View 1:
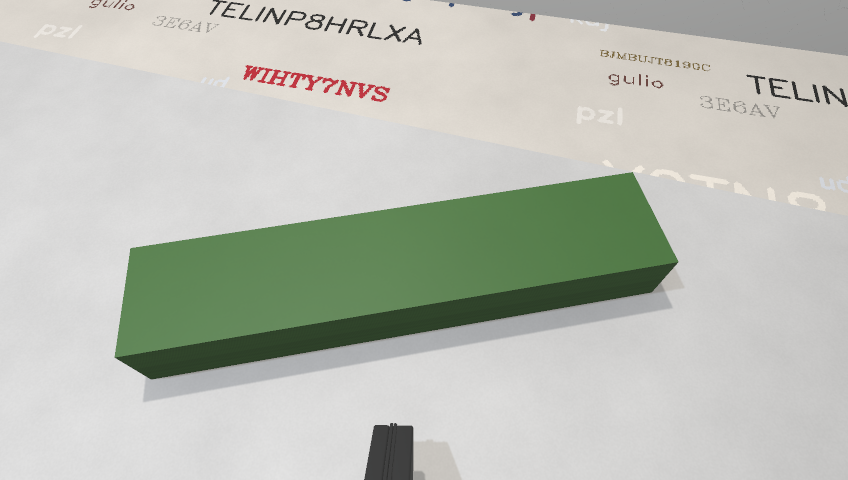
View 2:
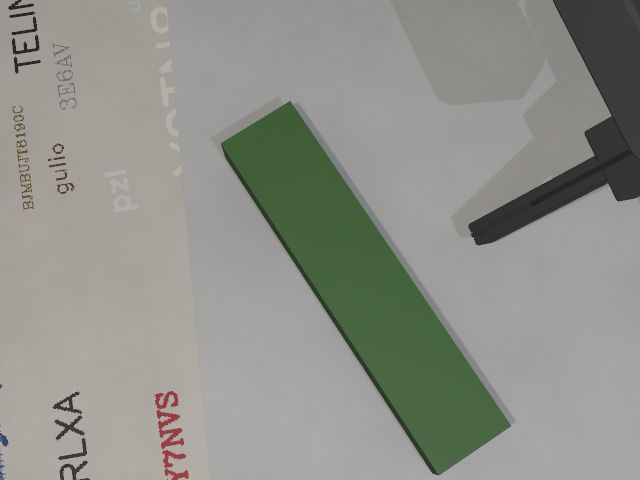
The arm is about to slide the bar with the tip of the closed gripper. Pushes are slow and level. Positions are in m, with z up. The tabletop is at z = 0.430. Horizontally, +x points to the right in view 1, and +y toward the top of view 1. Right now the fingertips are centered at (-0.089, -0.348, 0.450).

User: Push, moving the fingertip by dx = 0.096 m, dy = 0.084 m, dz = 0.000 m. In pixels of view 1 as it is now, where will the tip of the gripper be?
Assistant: (655, 206)

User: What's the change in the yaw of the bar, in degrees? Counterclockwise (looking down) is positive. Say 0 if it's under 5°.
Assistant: 13

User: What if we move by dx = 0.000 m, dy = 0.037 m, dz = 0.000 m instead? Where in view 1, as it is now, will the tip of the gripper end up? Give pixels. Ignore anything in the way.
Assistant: (397, 326)
